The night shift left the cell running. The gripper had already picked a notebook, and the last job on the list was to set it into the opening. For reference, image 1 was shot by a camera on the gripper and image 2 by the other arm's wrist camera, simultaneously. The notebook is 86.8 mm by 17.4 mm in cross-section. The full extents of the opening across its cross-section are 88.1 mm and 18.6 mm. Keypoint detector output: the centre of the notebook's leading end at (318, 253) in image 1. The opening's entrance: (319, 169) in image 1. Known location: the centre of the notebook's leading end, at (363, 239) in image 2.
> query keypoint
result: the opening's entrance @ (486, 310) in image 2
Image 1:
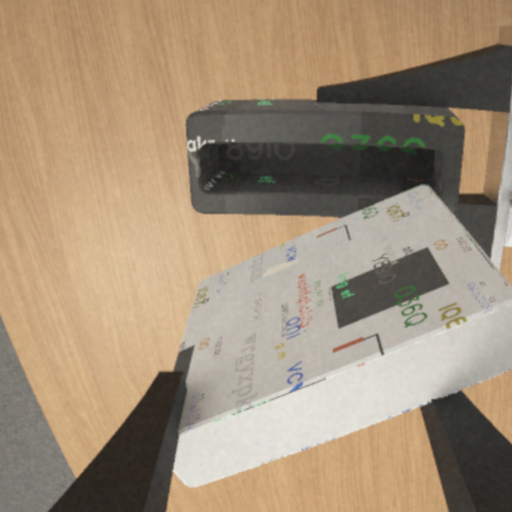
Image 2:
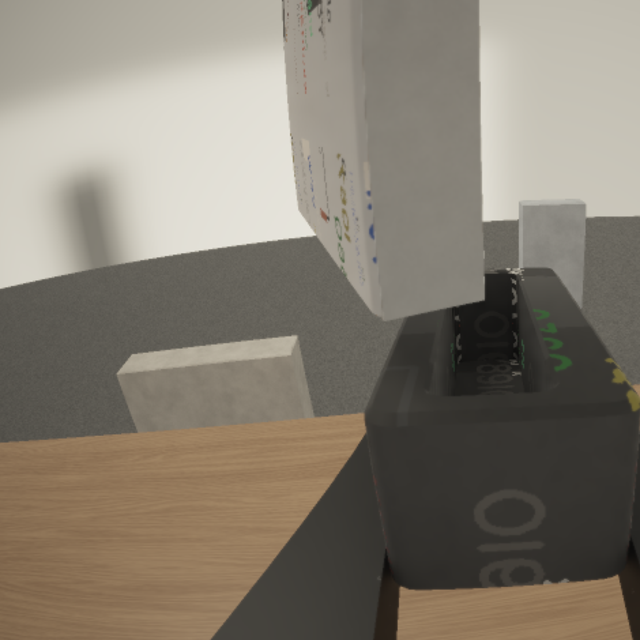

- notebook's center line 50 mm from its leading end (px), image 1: (328, 326)
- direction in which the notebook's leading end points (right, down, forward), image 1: [-0.06, -0.52, 0.85]
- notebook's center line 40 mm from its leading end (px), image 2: (349, 47)
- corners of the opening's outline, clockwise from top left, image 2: (452, 272), (515, 270), (556, 389), (427, 395)
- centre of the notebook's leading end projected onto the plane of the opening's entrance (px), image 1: (322, 235)
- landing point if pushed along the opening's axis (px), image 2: (370, 318)
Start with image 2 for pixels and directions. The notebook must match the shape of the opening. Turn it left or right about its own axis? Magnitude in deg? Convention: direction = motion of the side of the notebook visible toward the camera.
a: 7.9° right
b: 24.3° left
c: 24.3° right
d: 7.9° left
b
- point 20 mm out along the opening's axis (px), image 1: (313, 184)
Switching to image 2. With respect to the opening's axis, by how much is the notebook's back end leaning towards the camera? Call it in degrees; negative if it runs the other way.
8.0
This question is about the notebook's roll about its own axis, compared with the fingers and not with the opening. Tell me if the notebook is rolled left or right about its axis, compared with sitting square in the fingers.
right
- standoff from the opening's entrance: 17.2 mm
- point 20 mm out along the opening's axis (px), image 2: (483, 218)
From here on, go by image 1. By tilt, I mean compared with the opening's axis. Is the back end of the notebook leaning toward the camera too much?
Yes
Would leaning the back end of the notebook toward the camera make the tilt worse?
Yes
